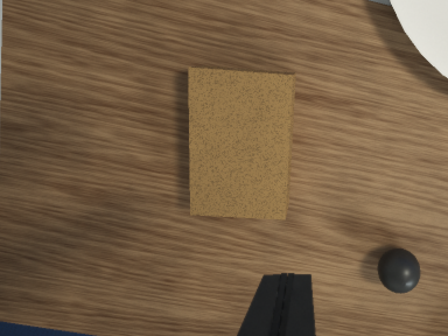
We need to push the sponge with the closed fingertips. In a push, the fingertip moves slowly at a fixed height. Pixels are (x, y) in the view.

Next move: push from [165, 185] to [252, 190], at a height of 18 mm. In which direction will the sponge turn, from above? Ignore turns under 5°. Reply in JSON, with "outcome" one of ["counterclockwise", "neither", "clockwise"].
{"outcome": "counterclockwise"}
